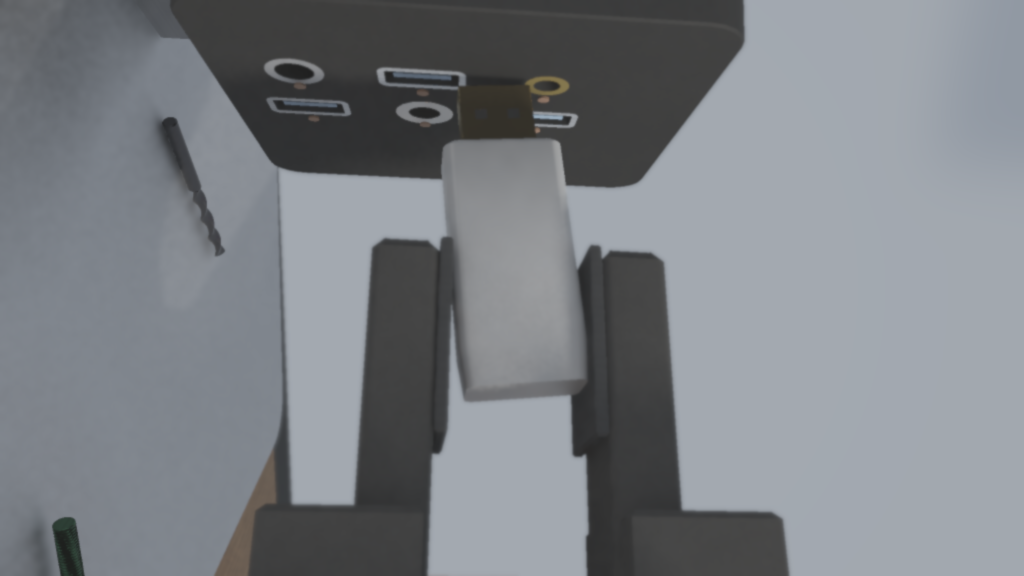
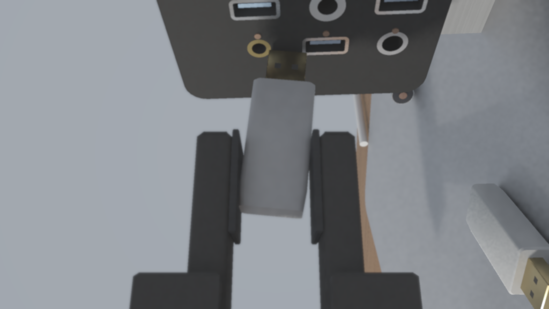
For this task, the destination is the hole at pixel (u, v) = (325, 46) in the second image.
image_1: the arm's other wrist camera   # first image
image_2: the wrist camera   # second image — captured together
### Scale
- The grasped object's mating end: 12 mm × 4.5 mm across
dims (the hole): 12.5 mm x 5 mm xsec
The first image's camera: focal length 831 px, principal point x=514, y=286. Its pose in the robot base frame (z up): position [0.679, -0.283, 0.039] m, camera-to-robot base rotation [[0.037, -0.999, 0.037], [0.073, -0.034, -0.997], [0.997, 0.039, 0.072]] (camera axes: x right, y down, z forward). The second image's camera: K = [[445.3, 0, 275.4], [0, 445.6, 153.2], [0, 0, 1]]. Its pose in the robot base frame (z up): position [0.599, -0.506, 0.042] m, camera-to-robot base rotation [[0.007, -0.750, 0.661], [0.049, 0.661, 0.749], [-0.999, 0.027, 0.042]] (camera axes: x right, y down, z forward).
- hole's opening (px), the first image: x=421, y=78
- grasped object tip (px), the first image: x=492, y=92
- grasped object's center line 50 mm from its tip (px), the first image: x=523, y=381
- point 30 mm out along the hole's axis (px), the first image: x=413, y=253
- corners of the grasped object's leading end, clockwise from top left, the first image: x=457, y=84, x=530, y=83, x=526, y=99, x=456, y=100
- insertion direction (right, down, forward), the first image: [0.03, -0.98, 0.17]
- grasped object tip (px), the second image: x=287, y=54
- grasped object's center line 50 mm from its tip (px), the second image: x=271, y=207
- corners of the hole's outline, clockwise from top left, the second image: x=305, y=40, x=345, y=39, x=344, y=51, x=305, y=52
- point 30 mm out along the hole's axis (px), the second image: x=331, y=121
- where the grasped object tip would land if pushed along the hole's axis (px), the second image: x=287, y=50
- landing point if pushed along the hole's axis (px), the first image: x=493, y=80

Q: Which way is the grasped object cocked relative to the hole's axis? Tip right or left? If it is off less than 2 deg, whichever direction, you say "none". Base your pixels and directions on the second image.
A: right

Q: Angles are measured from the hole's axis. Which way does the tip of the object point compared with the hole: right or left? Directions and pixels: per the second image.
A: Right

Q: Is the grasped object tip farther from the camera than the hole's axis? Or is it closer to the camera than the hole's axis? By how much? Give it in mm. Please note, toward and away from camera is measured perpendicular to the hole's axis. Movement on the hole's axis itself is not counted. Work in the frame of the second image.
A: farther, 0.5 mm

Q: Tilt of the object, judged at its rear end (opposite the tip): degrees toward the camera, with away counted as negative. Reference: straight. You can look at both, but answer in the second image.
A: -11.4°

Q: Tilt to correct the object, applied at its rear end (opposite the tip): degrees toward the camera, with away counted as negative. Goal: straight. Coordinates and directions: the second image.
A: 11.4°

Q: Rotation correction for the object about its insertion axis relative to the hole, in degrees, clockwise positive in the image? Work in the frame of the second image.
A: -2.9

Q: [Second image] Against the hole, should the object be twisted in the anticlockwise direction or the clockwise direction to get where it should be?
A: anticlockwise

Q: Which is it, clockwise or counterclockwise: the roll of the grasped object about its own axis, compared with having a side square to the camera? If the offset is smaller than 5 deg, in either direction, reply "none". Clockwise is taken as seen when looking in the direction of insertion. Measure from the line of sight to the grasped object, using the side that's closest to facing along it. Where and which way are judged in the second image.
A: none

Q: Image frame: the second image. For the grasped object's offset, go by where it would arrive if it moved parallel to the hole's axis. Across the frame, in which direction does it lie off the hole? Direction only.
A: left

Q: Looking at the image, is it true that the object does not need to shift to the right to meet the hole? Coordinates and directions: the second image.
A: No

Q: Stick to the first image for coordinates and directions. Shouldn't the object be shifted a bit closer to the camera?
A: No

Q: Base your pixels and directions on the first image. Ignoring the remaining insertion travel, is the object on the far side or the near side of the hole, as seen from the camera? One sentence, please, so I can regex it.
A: It is on the near side.
